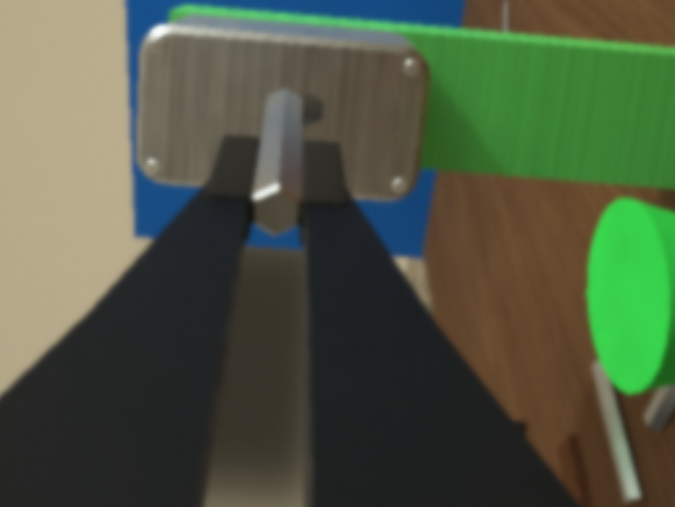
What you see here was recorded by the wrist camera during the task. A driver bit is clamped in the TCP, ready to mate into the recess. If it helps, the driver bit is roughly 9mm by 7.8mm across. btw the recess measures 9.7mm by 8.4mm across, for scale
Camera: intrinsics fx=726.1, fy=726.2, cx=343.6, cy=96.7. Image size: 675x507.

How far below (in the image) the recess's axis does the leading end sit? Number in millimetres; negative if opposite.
-6.4
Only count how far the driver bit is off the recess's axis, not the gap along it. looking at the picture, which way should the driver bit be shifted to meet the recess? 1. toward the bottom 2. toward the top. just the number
1
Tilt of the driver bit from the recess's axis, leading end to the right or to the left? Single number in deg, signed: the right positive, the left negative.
-2.0
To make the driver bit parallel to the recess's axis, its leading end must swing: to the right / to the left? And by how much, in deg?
Right, 2.0°
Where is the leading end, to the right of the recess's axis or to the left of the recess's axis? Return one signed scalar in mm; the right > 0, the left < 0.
-4.5
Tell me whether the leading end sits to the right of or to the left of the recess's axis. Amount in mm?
Left, 4.5 mm
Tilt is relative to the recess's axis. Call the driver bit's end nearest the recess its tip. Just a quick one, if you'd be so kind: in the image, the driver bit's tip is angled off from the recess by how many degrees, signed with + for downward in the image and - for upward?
-5.2°
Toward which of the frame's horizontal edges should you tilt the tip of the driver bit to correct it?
Toward the bottom edge
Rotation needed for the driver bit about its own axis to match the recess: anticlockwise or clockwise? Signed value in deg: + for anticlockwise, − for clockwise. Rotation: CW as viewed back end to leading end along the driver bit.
0.1
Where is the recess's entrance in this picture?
(306, 109)
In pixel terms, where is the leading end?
(284, 105)
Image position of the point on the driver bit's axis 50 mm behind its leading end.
(277, 191)
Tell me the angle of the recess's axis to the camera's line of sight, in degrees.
11.9°
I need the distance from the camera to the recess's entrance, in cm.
19.6 cm
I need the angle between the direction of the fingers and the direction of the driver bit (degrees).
0.0°
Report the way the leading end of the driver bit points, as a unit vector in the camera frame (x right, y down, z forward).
[-0.06, -0.28, 0.96]
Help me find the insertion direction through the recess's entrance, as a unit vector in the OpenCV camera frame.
[-0.02, -0.19, 0.98]
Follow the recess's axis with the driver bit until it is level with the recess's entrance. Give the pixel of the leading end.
(289, 86)
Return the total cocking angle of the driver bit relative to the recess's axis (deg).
5.6°
